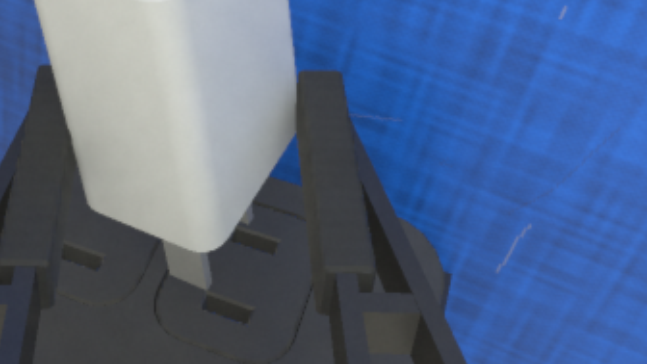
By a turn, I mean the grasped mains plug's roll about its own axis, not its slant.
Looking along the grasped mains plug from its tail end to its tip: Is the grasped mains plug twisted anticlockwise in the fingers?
No

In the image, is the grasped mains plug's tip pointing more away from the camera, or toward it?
Away

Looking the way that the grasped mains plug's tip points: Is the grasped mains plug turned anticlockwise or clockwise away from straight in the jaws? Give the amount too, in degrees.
30 degrees clockwise
